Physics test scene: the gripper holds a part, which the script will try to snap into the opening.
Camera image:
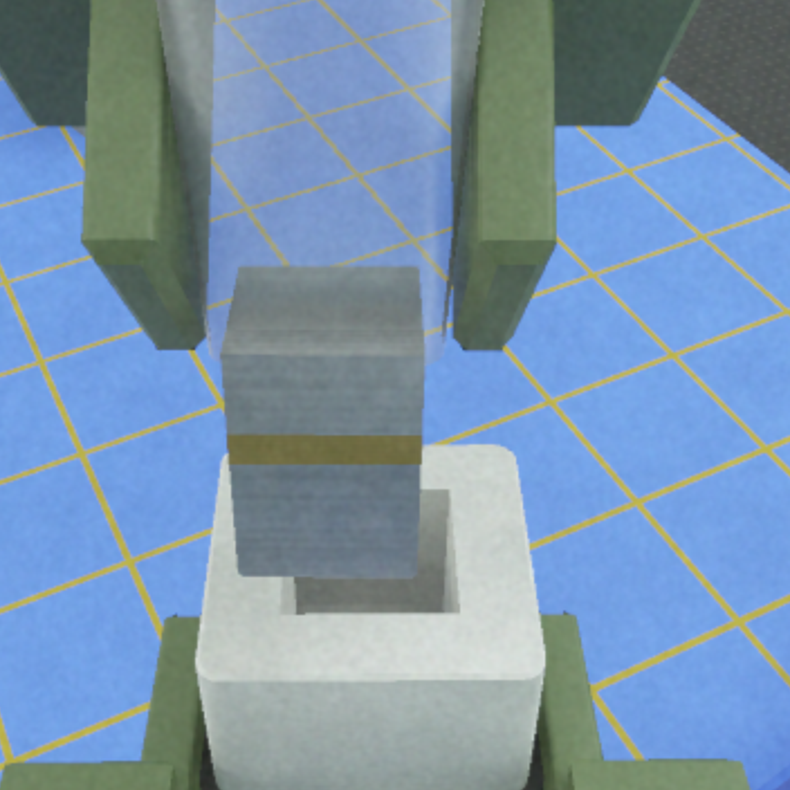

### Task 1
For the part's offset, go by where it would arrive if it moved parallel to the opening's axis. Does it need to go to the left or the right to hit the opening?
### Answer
right
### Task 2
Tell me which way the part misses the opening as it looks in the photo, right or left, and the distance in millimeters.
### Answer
Left, 3.3 millimeters
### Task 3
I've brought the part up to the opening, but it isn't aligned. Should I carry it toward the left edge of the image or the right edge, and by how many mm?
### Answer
The right edge, 3.3 mm
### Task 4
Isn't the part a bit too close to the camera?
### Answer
Yes
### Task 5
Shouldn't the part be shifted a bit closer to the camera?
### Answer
No
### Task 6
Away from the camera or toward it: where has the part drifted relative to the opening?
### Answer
Toward it
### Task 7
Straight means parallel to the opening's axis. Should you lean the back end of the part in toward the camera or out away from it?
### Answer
toward
